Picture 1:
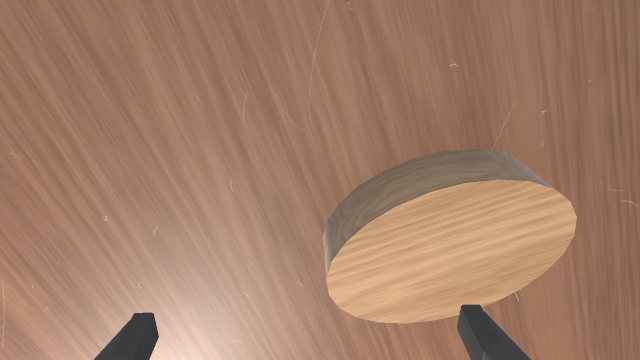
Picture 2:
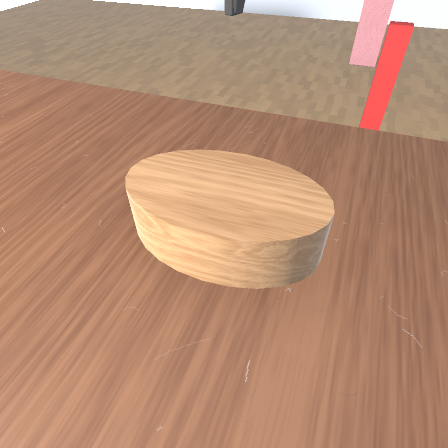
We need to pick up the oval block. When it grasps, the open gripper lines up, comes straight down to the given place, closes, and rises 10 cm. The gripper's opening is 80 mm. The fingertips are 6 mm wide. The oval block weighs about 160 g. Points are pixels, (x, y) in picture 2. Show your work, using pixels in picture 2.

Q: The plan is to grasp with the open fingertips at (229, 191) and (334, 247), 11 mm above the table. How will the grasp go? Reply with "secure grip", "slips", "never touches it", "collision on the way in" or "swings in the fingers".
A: Way in: a finger hits the oval block at (227, 152).
Answer: collision on the way in
